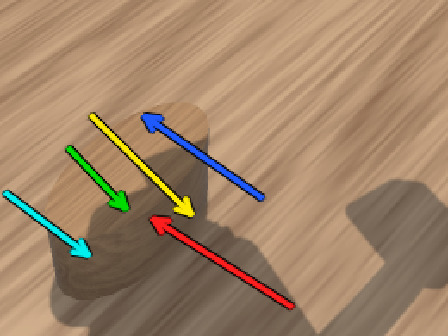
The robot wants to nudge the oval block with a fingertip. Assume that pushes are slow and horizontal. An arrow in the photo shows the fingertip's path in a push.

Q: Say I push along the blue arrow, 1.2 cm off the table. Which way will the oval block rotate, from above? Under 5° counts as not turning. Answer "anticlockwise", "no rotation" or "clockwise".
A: anticlockwise
